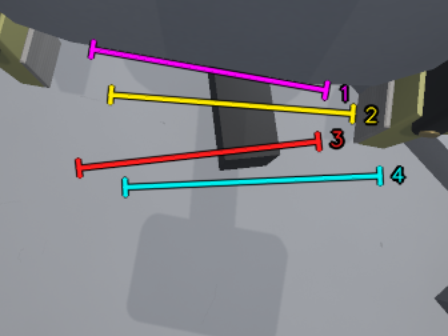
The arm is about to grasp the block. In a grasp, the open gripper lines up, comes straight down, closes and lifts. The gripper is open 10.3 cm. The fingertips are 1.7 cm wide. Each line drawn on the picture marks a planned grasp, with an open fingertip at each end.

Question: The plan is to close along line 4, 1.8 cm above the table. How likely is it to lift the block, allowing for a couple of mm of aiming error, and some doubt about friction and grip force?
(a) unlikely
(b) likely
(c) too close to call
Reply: a
